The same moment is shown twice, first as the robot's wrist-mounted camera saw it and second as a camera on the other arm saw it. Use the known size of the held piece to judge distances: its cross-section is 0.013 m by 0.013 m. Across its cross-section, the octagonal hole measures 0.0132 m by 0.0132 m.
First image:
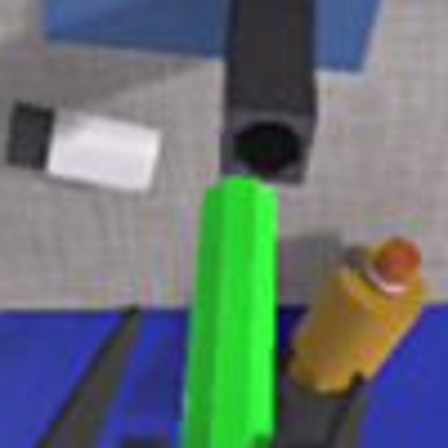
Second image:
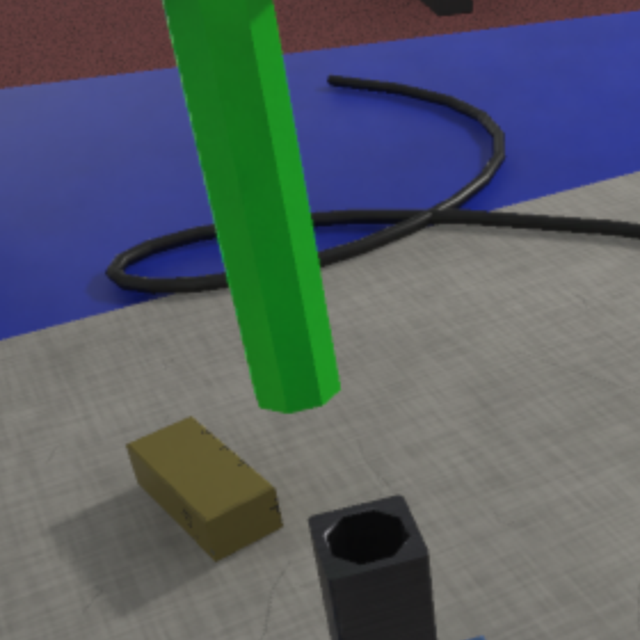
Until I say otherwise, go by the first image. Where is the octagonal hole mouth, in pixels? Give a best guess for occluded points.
(266, 149)

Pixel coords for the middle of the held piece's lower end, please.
(236, 206)

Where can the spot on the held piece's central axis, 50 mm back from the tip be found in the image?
(225, 420)

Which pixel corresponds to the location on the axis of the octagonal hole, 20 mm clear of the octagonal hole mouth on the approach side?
(265, 220)

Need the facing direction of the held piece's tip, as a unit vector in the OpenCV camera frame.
[0.08, -0.80, 0.60]

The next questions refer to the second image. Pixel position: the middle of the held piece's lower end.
(297, 390)

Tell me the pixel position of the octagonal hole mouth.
(367, 535)

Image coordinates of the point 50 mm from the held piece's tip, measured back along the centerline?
(228, 54)

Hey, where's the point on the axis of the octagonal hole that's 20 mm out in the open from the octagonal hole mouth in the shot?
(353, 439)

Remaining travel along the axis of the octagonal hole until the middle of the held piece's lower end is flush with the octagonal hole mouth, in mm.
25.8 mm

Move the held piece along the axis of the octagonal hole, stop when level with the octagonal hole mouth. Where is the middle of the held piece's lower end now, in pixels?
(320, 515)

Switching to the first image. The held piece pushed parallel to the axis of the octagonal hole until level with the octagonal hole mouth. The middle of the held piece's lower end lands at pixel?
(240, 112)

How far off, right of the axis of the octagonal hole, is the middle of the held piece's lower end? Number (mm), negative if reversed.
-5.3

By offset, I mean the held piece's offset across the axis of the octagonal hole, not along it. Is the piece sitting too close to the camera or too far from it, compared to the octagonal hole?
Too close

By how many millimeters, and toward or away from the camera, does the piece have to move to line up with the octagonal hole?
8.8 mm away from the camera.

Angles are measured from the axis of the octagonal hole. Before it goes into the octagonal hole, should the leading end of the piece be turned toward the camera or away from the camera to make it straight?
toward

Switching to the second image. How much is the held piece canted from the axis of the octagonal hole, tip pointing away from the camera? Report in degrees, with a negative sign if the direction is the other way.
-3

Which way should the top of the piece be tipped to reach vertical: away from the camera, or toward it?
toward

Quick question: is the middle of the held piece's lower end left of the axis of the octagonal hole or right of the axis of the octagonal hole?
Left

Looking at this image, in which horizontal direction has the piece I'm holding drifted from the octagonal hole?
To the left.
